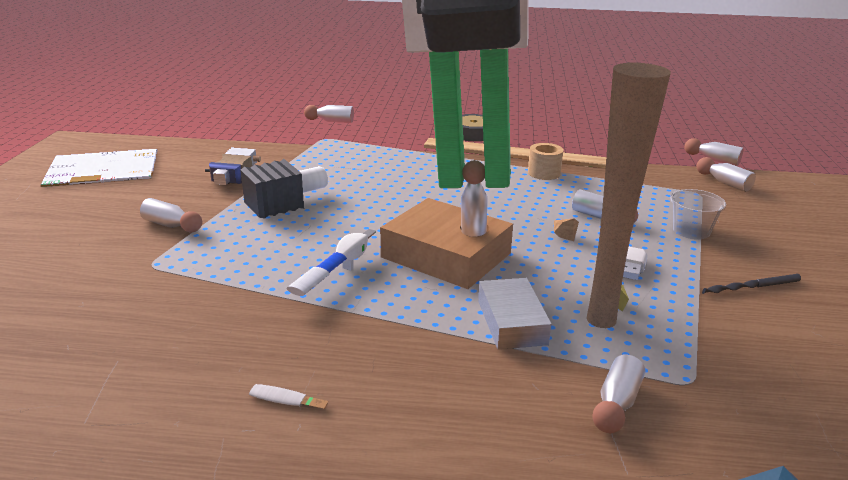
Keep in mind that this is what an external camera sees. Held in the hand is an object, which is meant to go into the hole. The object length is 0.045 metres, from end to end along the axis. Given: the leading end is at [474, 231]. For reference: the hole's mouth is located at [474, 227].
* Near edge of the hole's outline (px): [474, 234]
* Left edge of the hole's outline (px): [460, 227]
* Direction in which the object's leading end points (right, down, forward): [0.03, 0.88, 0.48]
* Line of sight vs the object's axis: 62.1°
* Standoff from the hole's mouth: 1.2 mm
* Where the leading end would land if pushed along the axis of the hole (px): [474, 232]
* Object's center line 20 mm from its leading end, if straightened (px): [475, 201]

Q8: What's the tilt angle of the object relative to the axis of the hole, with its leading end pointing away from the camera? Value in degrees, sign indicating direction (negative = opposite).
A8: 0.3

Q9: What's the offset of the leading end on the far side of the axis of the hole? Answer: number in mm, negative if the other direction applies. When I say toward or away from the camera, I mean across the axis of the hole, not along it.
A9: -6.7

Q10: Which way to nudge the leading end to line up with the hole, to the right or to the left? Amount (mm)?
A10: 0.3 mm right

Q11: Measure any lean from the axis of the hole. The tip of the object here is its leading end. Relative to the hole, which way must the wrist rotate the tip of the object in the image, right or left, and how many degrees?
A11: Left, 2.5 degrees

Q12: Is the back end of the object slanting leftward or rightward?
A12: It slants leftward.
